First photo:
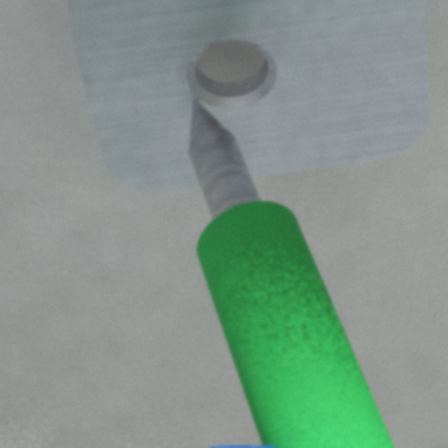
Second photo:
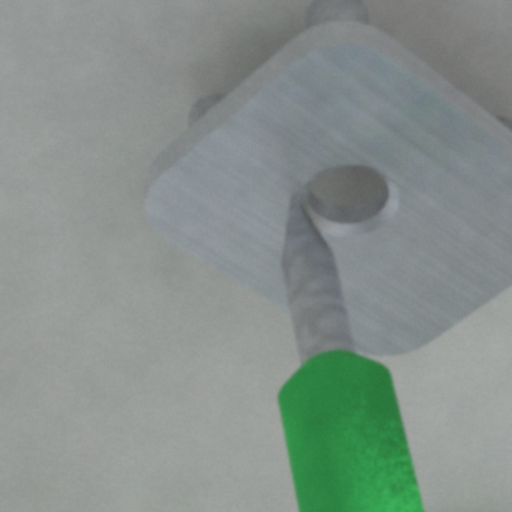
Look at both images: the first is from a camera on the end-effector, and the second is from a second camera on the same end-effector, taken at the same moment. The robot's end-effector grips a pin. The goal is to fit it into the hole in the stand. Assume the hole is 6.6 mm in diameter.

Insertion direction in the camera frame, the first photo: [-0.19, -0.61, 0.77]

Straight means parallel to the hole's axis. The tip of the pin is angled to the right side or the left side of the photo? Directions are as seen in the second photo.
It is angled to the left side.

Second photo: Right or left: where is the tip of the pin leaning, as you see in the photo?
left

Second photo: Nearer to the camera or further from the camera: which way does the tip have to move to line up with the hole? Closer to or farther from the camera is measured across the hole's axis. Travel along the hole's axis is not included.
Further

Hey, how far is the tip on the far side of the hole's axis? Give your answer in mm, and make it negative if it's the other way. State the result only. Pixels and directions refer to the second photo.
-0.8
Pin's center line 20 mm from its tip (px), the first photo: [254, 256]

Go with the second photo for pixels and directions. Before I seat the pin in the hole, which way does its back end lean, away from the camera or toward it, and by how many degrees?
Away from the camera, by 9 degrees.

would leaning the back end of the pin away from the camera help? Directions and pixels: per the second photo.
no
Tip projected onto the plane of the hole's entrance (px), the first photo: [195, 101]

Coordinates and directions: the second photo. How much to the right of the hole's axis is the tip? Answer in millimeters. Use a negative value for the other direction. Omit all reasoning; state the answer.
-4.4

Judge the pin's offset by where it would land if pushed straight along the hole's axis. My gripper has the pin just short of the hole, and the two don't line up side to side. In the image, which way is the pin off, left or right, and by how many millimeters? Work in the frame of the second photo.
Left, 4.4 mm
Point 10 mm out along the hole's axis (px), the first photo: [238, 149]
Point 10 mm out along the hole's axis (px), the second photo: [356, 291]
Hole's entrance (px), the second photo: [349, 201]
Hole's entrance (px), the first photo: [232, 74]
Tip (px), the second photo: [294, 198]
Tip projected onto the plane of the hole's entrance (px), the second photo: [294, 196]
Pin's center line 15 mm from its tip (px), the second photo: [327, 354]
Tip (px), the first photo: [195, 103]
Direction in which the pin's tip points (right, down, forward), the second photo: [-0.25, -0.79, 0.56]
